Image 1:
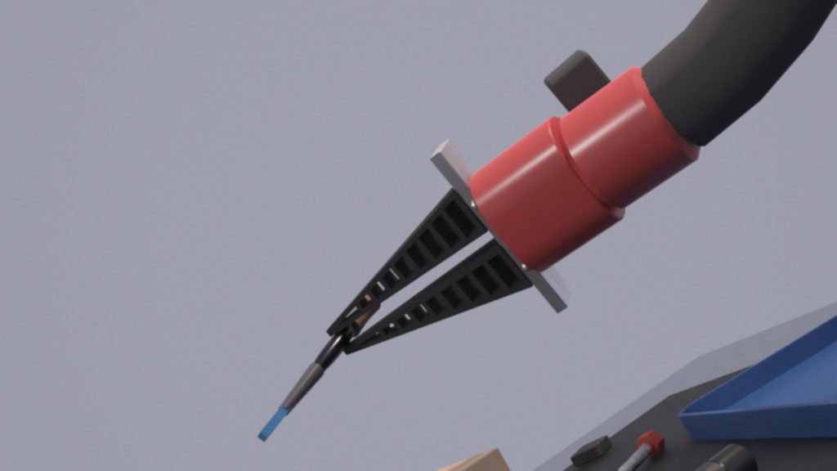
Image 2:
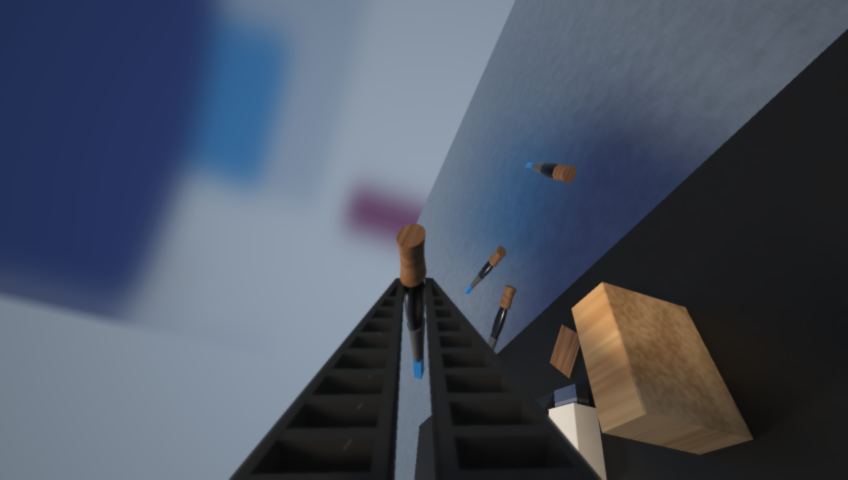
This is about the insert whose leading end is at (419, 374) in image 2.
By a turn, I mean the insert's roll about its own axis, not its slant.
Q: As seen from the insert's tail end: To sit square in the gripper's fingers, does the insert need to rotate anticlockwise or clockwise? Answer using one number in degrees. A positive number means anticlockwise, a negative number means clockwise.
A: 16.9
